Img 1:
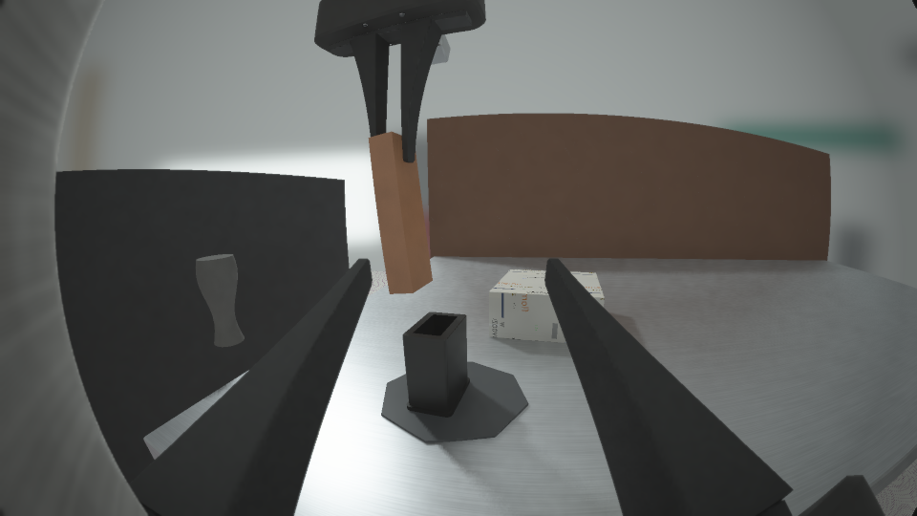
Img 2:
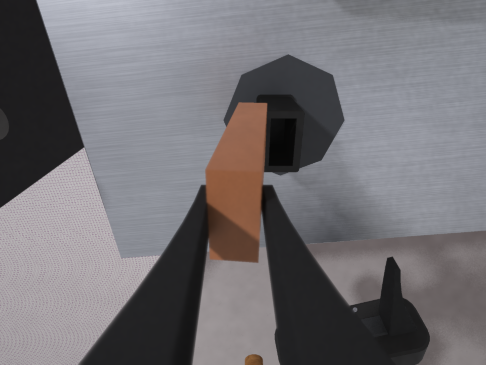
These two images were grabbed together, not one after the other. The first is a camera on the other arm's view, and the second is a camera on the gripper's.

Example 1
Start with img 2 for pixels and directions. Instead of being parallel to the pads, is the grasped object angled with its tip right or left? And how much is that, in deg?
Right, 6°
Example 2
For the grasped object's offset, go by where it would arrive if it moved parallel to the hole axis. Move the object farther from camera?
Yes
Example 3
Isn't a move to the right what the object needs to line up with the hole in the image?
Yes
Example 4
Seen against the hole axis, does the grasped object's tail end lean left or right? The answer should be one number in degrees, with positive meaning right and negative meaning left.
-6
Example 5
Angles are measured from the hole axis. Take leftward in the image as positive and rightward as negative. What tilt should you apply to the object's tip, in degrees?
6°
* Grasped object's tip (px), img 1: [412, 287]
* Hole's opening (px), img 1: [436, 324]
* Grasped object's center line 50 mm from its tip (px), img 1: [403, 225]
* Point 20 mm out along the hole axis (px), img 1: [435, 298]
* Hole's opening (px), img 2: [282, 142]
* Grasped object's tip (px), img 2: [252, 130]
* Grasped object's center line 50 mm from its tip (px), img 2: [247, 154]
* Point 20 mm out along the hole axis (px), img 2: [285, 151]
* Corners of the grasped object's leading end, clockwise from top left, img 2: [238, 102], [267, 103], [264, 157], [238, 156]
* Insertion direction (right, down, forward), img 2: [0.00, -0.44, 0.90]
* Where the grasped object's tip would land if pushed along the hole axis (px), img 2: [251, 122]
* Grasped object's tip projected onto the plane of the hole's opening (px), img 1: [413, 314]
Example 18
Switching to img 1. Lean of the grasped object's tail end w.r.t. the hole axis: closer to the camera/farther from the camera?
Farther
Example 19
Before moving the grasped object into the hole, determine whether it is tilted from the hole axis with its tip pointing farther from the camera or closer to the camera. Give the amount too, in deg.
Closer, 2°
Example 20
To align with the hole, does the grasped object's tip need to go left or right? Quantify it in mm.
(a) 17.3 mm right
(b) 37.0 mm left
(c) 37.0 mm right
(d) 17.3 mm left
a
